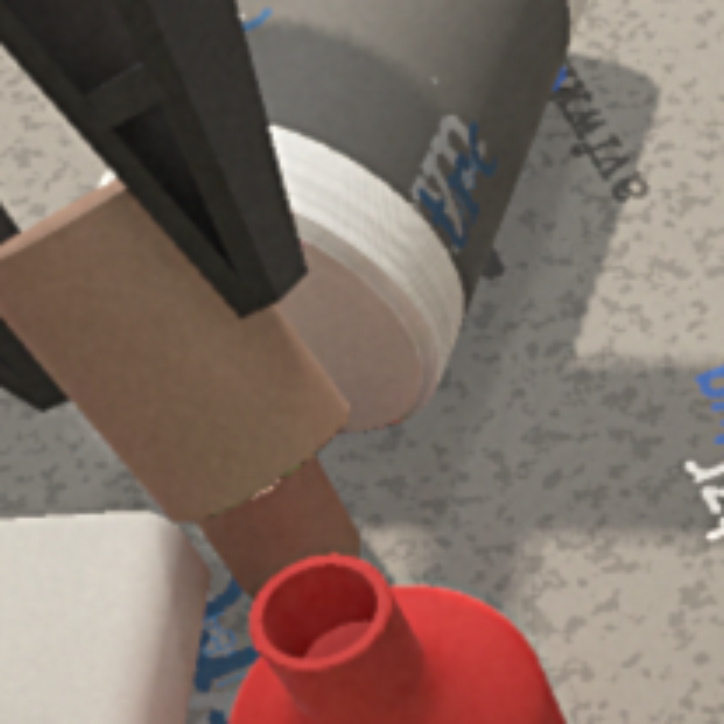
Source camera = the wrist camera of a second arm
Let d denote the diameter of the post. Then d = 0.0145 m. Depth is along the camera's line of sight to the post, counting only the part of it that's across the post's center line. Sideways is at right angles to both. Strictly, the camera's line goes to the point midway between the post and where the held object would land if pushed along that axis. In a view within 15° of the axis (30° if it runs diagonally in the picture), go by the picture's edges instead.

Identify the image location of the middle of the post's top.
(319, 610)
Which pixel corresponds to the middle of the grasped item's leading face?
(262, 463)
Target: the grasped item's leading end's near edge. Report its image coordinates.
(269, 488)
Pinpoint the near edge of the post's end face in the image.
(349, 659)
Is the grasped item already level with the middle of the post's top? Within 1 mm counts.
No
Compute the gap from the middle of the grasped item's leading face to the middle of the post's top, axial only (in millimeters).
24.1 mm
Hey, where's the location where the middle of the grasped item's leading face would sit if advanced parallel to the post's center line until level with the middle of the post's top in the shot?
(351, 610)
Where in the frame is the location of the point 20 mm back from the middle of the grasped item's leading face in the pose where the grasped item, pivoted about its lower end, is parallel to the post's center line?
(167, 305)
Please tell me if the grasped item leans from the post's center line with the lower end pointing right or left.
Right
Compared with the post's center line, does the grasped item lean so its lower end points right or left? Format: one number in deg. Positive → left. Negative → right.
-6
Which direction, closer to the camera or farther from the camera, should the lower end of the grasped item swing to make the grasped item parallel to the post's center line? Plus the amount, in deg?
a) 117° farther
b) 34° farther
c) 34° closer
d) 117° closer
b
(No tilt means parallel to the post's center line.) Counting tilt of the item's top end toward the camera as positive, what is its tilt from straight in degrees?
-34°
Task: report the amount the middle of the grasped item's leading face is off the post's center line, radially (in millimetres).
3.3 mm
